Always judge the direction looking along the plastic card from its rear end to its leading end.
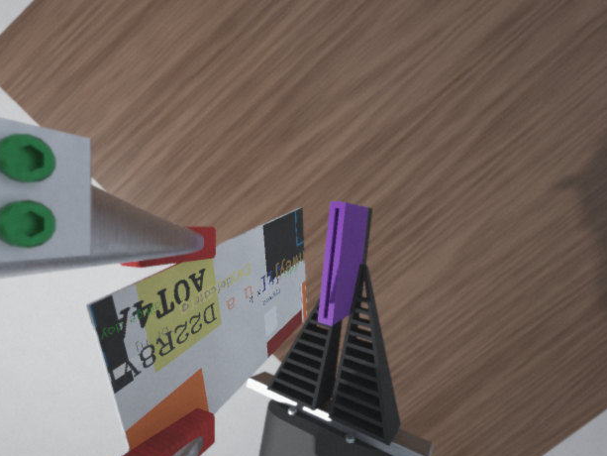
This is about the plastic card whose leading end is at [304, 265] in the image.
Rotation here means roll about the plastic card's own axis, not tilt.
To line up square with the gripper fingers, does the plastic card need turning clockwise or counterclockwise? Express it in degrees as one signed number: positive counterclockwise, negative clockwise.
7

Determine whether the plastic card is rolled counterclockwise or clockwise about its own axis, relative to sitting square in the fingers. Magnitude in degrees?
clockwise, 7 deg

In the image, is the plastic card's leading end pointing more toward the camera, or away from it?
away
